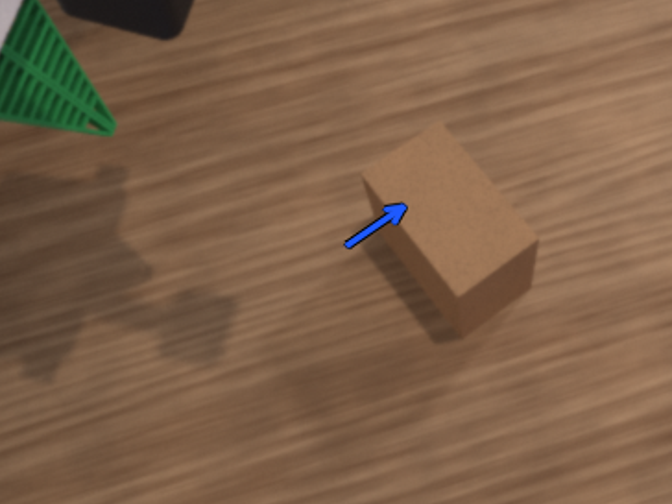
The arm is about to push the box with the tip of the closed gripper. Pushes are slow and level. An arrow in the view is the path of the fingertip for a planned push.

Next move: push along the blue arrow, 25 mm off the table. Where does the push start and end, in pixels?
From (348, 244) to (402, 207)

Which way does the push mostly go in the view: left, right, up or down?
right

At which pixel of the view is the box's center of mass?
(451, 234)

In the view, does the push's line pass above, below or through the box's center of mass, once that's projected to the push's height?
Above it

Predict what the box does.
It slides, and turns clockwise by about 15° (seen from above).
